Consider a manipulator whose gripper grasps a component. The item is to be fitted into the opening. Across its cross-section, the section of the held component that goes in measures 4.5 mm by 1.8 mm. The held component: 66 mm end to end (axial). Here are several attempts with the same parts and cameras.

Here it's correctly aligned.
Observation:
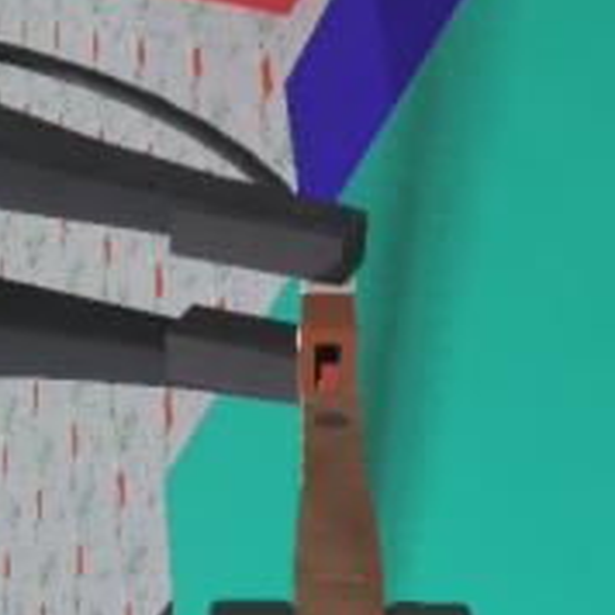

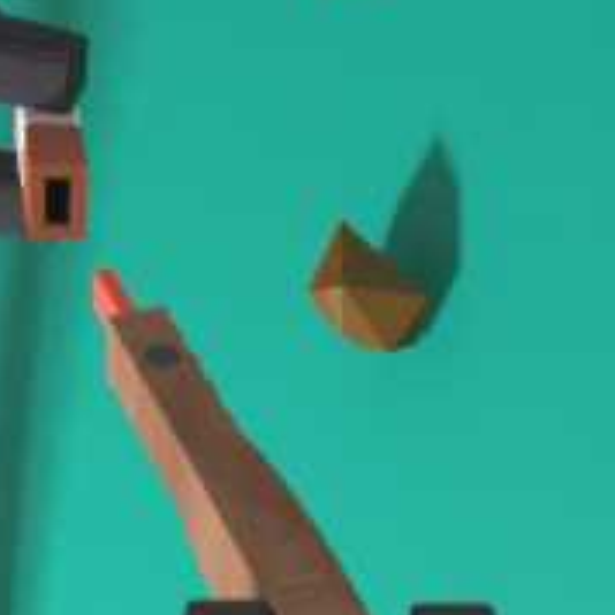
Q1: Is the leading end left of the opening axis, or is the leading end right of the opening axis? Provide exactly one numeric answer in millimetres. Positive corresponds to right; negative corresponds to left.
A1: 3
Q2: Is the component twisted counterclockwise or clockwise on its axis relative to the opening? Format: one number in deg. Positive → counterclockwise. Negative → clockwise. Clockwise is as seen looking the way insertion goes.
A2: 4
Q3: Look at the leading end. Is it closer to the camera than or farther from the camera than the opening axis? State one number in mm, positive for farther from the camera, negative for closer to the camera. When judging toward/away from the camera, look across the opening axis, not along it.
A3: 3

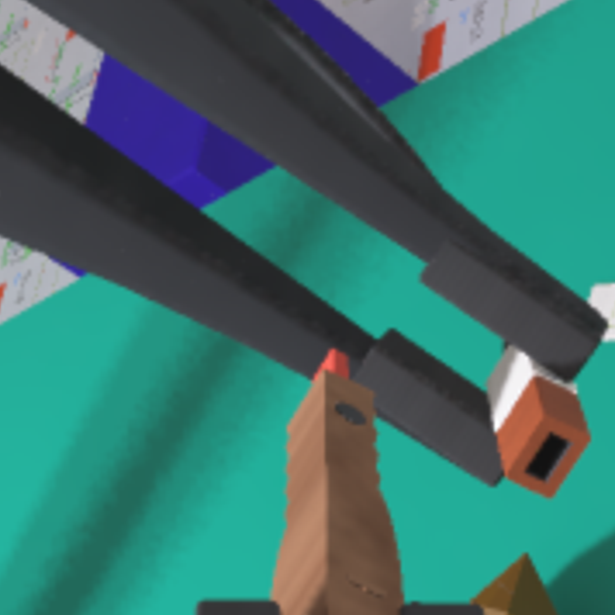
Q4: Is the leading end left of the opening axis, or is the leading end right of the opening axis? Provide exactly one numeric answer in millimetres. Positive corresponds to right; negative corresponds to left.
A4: -22
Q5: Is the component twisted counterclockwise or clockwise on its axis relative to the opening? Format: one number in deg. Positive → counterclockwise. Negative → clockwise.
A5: -1
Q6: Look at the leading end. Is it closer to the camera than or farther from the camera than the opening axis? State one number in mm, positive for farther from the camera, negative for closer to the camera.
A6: -15

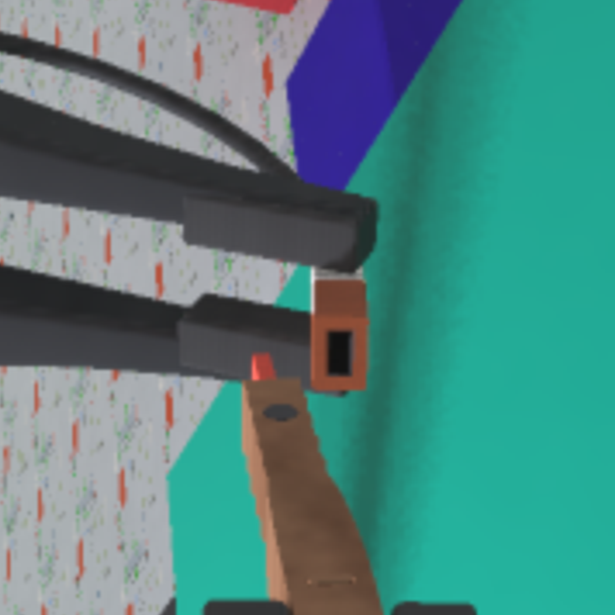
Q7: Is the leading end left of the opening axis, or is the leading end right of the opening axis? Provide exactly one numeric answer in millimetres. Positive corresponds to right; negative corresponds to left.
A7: -9
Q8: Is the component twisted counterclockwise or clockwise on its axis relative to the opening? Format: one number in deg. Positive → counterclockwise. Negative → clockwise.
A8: 0
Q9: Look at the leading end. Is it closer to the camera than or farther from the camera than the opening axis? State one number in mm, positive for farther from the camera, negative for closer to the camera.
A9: -1
